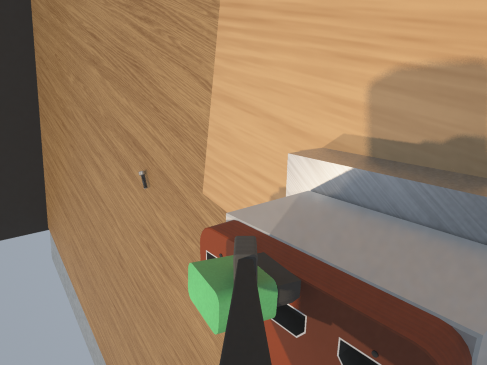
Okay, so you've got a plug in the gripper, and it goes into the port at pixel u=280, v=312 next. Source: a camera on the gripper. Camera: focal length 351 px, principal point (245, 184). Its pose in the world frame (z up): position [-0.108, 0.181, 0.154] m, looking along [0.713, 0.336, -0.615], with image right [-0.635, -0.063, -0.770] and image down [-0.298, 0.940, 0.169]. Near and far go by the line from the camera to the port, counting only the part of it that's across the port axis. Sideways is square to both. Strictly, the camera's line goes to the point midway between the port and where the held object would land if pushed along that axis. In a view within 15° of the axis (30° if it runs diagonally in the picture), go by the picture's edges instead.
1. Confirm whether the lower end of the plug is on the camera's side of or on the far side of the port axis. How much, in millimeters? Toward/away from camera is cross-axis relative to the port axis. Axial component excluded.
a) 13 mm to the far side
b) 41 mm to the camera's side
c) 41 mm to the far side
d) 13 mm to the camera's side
d
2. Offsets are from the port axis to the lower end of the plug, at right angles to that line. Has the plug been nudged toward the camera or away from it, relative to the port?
Toward it
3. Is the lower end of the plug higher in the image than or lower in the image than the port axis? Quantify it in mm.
higher, 11 mm
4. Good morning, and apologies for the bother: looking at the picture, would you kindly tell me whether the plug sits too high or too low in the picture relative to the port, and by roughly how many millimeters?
Too high, by 11 mm
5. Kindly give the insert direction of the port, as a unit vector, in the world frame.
[0.00, 0.00, -1.00]
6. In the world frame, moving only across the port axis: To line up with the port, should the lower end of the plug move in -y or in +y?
+y
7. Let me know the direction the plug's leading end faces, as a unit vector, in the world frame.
[-0.20, 0.04, -0.98]
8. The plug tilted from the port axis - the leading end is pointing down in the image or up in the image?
down
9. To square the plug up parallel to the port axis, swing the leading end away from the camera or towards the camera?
away
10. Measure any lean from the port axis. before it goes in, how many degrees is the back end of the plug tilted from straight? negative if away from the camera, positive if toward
-6°
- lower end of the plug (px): (280, 278)
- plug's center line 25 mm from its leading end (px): (215, 292)
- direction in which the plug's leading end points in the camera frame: [0.88, -0.06, 0.47]
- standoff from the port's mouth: 3 mm
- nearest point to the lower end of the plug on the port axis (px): (275, 315)
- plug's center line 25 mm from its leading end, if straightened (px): (223, 304)
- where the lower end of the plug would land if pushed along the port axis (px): (285, 275)
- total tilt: 12 deg
